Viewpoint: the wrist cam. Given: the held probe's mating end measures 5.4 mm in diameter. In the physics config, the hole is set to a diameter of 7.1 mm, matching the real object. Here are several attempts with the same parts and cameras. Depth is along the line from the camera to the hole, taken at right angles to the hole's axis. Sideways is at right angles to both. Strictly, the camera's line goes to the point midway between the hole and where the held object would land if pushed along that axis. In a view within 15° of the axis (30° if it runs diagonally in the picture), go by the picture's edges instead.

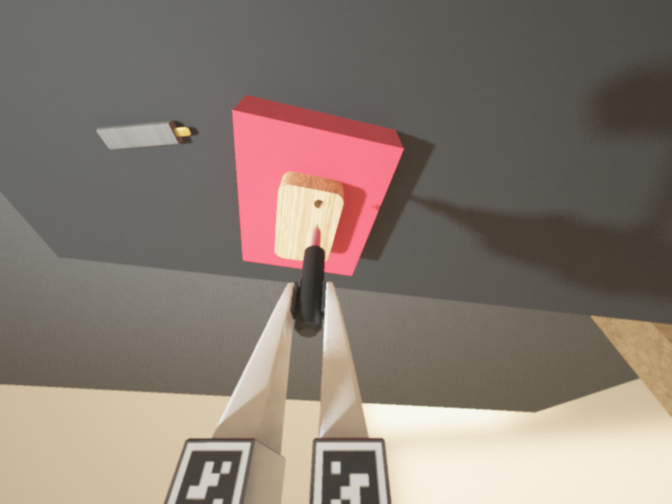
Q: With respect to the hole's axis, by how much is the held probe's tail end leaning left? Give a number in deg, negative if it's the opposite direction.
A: 0

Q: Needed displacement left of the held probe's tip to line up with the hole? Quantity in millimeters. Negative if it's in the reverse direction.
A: 0.0

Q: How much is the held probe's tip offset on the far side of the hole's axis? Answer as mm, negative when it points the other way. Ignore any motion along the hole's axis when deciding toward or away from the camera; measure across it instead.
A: 0.0
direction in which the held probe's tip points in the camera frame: [0.00, -0.71, 0.70]
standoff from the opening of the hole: 20.5 mm

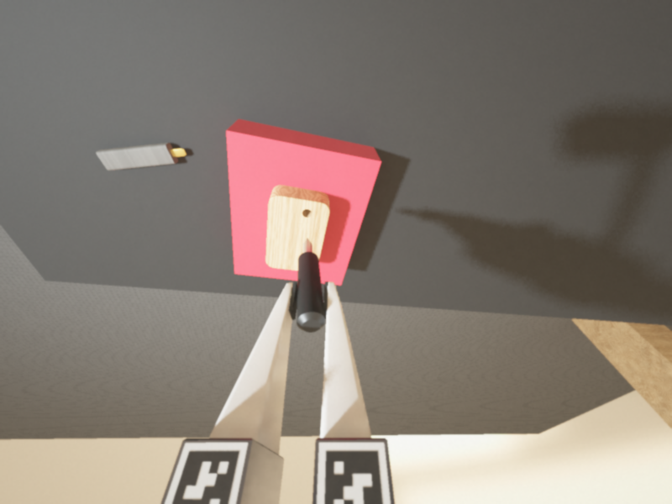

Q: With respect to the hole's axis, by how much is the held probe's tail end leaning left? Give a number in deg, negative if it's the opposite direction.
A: -3

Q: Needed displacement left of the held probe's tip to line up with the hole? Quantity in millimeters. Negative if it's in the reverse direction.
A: 1.3

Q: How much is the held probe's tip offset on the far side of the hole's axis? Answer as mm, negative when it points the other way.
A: 0.5
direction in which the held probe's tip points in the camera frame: [-0.12, -0.54, 0.83]
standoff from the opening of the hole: 28.6 mm

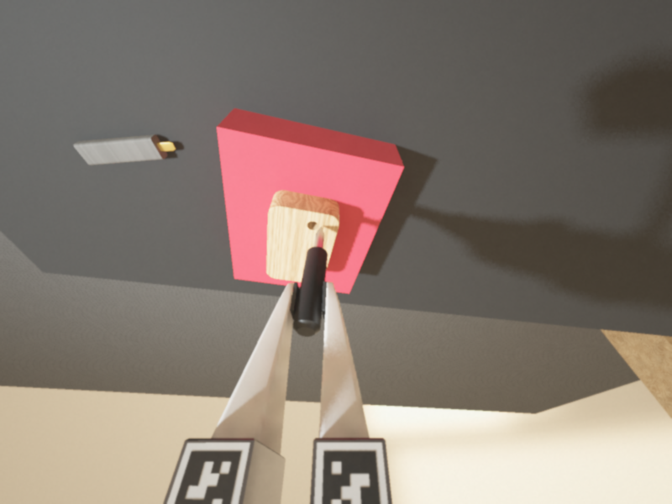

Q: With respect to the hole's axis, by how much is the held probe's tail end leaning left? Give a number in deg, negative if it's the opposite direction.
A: 3

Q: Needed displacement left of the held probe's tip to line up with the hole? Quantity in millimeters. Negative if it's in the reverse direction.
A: 5.2

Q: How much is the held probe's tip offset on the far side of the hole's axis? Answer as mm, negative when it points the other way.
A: -1.0
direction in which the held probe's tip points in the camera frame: [0.05, -0.68, 0.73]
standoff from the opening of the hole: 1.3 mm

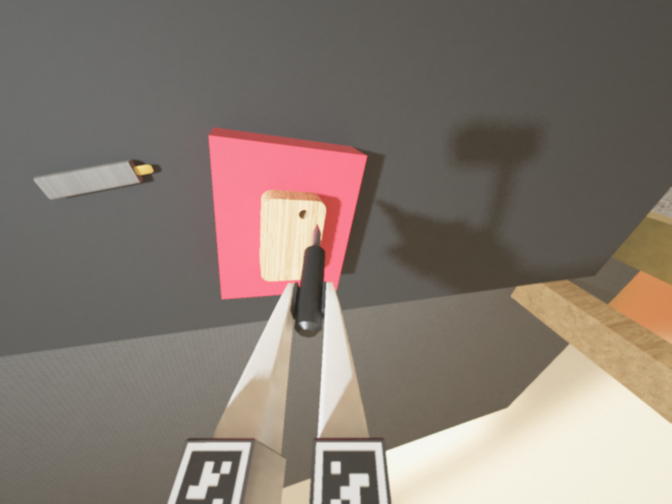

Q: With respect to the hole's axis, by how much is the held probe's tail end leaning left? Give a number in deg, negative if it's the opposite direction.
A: 20

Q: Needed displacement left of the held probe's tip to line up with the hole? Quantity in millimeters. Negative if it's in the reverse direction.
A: 4.9

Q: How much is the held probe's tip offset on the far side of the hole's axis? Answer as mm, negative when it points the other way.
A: -3.3
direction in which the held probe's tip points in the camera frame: [0.00, -0.71, 0.70]
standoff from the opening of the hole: 25.0 mm

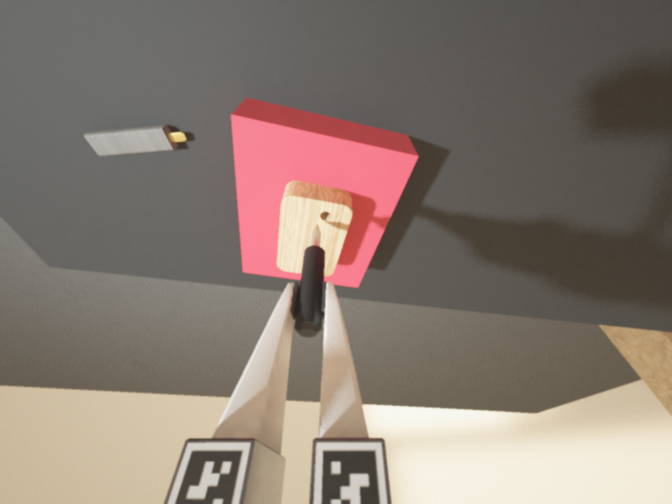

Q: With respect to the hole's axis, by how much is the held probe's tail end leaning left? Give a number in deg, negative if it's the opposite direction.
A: 0

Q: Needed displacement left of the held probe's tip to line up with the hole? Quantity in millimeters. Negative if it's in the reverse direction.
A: -4.6

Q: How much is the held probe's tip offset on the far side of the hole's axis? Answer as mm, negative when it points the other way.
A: 3.0
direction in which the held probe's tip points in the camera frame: [0.00, -0.71, 0.70]
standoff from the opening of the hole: 4.4 mm

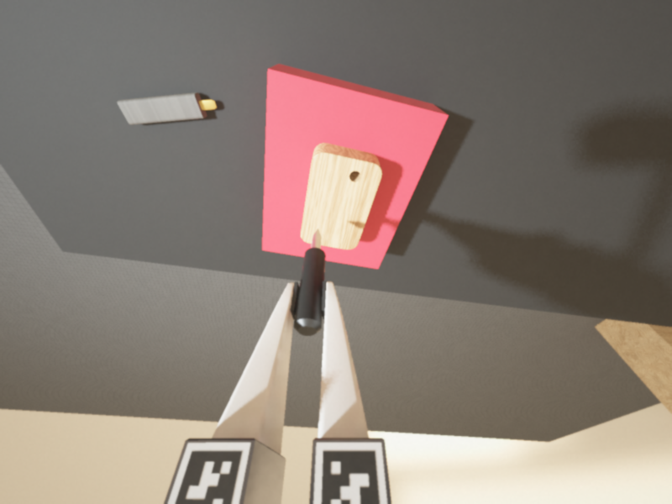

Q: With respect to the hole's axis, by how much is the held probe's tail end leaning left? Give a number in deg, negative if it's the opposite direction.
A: 0

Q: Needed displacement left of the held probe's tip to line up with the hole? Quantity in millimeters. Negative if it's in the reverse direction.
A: -22.0

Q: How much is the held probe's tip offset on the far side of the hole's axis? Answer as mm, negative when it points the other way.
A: 25.0
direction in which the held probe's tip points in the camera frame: [0.01, -0.65, 0.76]
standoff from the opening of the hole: 19.0 mm

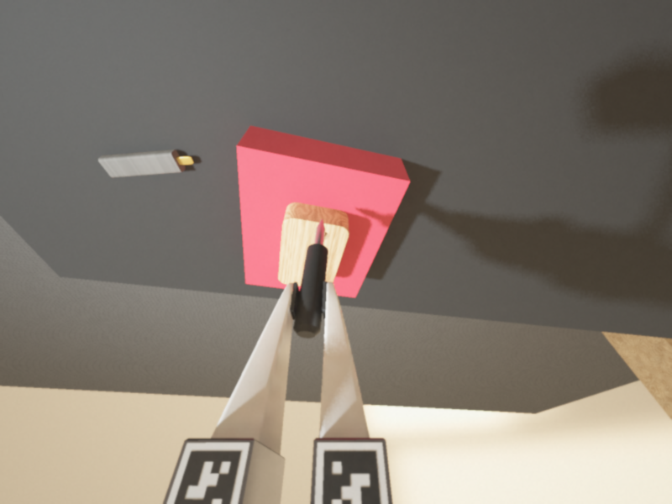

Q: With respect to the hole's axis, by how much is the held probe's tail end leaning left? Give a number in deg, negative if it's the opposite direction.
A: 3

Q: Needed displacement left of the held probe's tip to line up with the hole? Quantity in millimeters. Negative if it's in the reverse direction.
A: -1.8

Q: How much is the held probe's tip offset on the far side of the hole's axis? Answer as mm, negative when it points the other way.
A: -16.4
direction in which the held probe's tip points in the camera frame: [0.06, -0.76, 0.65]
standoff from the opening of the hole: 4.2 mm
